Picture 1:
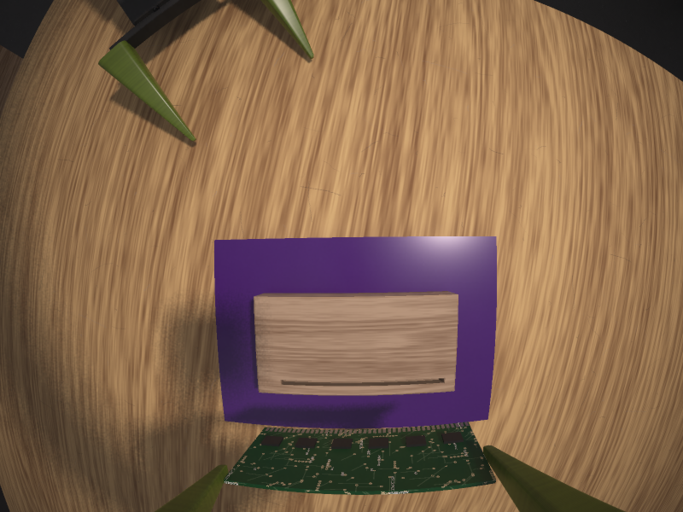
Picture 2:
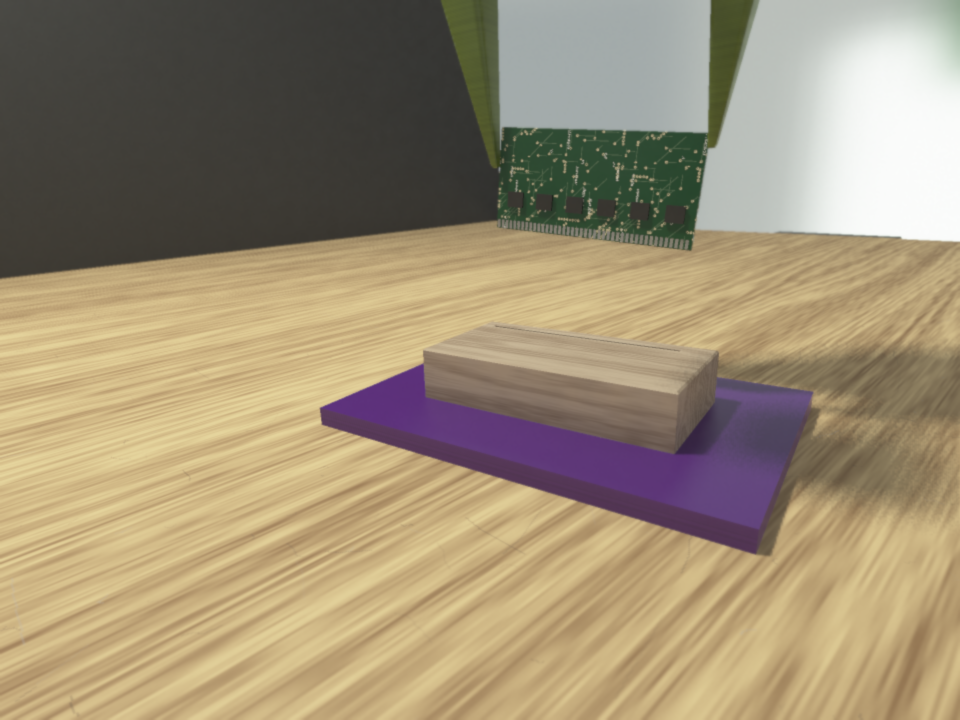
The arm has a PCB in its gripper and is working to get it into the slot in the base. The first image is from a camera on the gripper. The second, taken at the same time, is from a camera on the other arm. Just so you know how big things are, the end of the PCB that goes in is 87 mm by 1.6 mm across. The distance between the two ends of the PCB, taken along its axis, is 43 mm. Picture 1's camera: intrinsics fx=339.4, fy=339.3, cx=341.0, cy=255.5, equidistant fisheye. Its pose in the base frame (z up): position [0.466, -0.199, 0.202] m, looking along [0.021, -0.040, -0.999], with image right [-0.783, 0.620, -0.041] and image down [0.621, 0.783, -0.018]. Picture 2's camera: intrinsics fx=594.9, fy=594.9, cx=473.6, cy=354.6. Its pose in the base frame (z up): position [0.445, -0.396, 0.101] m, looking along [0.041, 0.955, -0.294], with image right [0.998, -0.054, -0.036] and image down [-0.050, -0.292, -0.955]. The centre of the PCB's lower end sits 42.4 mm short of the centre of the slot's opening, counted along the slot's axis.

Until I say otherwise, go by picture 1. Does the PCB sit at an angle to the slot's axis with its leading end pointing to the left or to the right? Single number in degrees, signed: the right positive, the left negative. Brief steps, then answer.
Leading end at (364, 430)
30 mm back along its center line: (358, 470)
If it were straight, that would be at (366, 470)
The difference has a component of 7.9 px to the left
At about 2.97 px/mm, that's 7.9 / 2.97 = 2.7 mm
Its rear end leans asin(2.7 / 30) = 5° that way, so its leading end points to the right
Final answer: 5

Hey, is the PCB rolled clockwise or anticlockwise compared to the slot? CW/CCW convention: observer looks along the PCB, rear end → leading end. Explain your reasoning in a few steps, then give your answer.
Across its leading end, its midline runs from (269, 428) to (463, 423)
Matched to the slot, that would run from (269, 423) to (462, 428)
So it's rolled about 3° anticlockwise
Final answer: anticlockwise

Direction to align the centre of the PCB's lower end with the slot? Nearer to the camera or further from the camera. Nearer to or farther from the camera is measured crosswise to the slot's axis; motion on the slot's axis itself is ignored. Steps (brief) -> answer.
Picture 1: leading end at (364, 430), slot at (363, 384)
Picture 2: leading end at (586, 238), slot at (579, 336)
Let g be the gap along the axis, d the offset away from picture 1's camera, and s the offset to the right in picture 1
s ≈ -0.5 mm
In picture 1 it looks 20.2 mm out along the axis: 0.35 g + 0.94 d = 20.2
In picture 2 it looks 42.2 mm out along the axis: 0.96 g + 0.25 d + 0.1 s = 42.2
Solving: g = 42.5 mm, d = 5.7 mm
Final answer: nearer

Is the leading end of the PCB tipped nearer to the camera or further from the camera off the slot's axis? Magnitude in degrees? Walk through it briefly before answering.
If it were straight, the PCB would be seen about 28° from end-on
It's seen about 28° from end-on
Its rear end leans 28 - 28 = 0°
Final answer: 0°
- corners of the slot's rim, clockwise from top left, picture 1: (283, 380), (442, 378), (441, 383), (283, 384)
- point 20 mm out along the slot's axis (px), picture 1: (363, 398)
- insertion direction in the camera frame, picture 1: [0.04, 0.02, 1.00]
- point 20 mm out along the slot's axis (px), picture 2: (579, 292)
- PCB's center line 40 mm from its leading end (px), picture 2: (596, 138)
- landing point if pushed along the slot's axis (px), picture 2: (584, 333)
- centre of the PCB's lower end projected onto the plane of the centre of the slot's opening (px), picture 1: (362, 393)

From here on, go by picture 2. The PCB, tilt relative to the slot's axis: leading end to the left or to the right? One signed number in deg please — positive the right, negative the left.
-4

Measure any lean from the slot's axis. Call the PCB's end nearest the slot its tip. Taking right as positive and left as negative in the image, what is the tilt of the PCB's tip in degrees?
-4°
